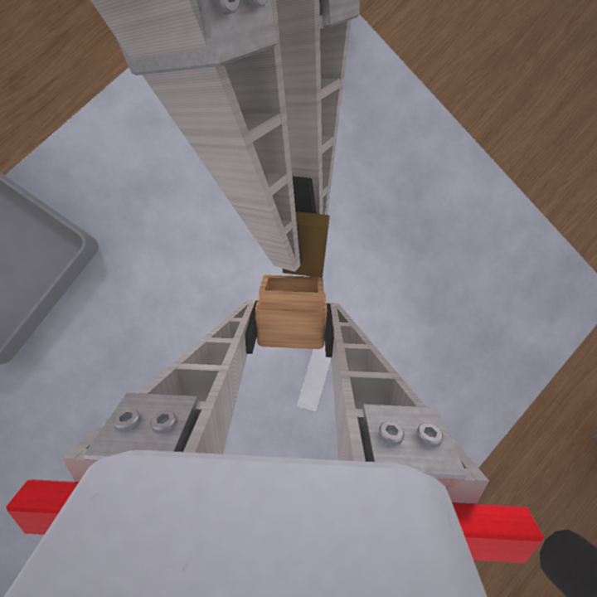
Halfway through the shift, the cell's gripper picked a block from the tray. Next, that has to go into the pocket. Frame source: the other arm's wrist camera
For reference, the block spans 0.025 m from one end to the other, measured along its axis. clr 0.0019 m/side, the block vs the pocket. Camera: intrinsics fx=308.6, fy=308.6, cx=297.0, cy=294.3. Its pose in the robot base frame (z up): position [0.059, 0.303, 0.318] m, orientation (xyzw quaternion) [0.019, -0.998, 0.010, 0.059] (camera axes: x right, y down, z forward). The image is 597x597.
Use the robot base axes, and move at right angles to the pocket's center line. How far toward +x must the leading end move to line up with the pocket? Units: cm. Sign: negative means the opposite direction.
0.49

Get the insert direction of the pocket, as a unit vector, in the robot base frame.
[-0.07, 0.85, -0.52]

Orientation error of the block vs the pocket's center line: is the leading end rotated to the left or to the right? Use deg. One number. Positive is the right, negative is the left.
0

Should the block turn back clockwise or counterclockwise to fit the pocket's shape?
counterclockwise

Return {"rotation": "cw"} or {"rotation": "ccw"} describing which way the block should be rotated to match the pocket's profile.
{"rotation": "ccw"}

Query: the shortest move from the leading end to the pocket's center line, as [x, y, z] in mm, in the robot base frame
[4.9, 4.0, 5.9]

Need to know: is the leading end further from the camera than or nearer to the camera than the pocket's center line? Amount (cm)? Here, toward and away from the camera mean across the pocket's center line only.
Further, 0.75 cm

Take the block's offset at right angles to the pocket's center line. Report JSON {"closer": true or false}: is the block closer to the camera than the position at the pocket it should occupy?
{"closer": false}

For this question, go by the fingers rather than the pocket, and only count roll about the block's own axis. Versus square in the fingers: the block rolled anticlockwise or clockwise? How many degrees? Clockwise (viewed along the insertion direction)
Anticlockwise, 23°

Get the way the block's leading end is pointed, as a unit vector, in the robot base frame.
[-0.10, 0.63, -0.77]

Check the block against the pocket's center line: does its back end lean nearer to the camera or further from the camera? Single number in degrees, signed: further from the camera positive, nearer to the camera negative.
-20

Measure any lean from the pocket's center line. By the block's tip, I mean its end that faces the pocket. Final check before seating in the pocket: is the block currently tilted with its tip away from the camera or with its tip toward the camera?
It is tilted with its tip 20° away from the camera.

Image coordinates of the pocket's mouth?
(292,284)

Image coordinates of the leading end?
(303,270)

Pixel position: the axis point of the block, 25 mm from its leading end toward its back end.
(305,218)

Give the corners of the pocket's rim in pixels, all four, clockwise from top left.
(268,277), (317,279), (318,292), (264,290)

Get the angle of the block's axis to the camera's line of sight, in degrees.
45°

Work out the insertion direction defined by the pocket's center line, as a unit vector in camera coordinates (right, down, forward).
[-0.02, 0.86, 0.50]

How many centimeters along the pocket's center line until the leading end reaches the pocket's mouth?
0.23 cm

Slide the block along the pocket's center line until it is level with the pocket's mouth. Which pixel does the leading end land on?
(303,276)
